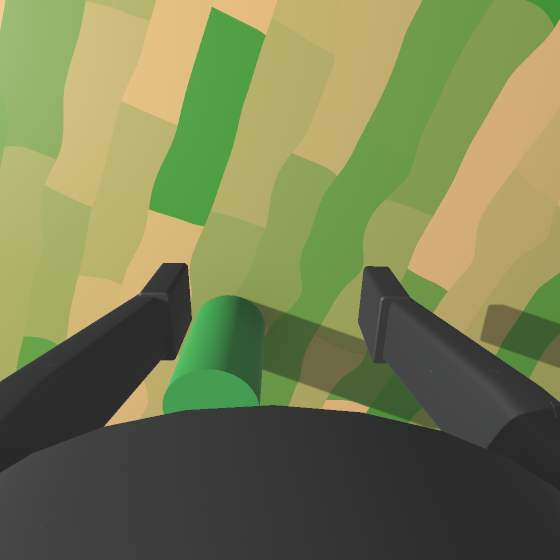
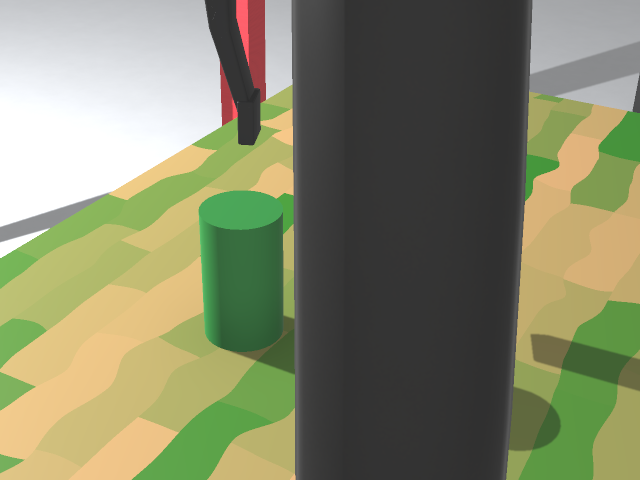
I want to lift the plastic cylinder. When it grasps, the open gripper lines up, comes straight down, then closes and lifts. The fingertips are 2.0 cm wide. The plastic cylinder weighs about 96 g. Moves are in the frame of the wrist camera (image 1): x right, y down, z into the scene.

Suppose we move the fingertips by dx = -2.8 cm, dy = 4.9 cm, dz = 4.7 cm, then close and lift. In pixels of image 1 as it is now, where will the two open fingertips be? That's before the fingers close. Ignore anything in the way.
(152, 394) and (280, 396)

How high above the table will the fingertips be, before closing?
6.2 cm

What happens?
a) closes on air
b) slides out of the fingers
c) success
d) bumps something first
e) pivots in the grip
c

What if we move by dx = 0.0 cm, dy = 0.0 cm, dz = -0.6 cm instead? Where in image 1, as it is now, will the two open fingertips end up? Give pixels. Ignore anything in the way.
(186, 293) and (363, 296)

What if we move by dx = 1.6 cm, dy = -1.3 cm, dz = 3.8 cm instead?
(244, 261) and (377, 263)

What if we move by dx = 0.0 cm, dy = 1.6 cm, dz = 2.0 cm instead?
(201, 329) and (350, 332)
